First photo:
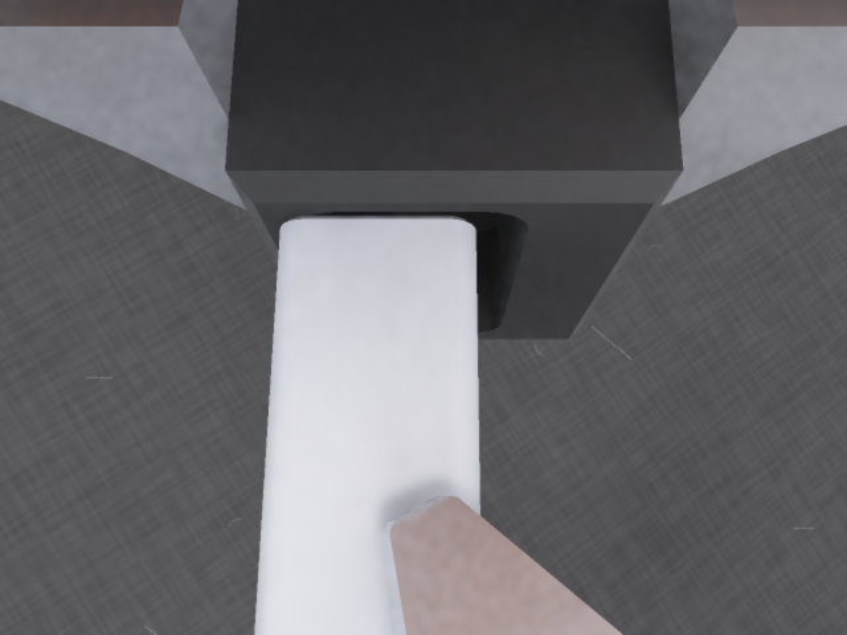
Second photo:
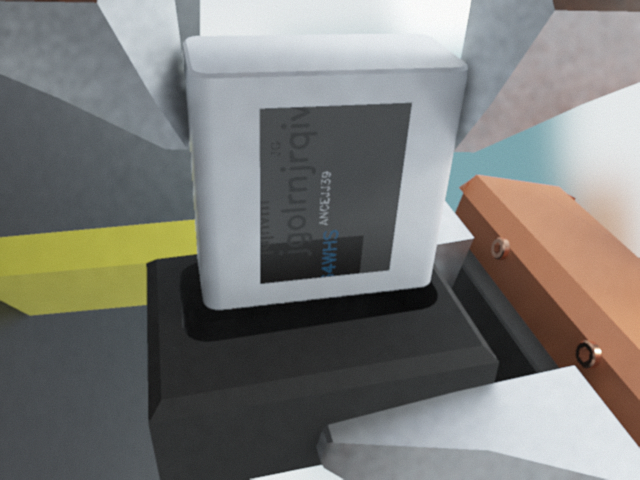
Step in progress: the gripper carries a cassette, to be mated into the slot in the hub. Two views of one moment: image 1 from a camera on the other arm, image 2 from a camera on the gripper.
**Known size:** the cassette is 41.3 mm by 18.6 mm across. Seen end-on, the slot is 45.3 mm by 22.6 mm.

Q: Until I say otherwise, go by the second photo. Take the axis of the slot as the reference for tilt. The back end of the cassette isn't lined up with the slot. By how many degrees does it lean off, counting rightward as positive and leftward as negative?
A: +2°
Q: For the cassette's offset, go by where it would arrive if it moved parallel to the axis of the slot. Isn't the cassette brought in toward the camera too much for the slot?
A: No
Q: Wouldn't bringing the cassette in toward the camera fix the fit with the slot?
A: Yes
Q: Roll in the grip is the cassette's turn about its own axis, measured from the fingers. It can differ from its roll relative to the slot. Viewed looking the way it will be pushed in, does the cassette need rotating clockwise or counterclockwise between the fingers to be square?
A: clockwise
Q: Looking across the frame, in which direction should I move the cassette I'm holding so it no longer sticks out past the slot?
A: To the left.
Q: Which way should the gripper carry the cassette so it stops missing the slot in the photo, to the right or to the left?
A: It should carry it to the left.
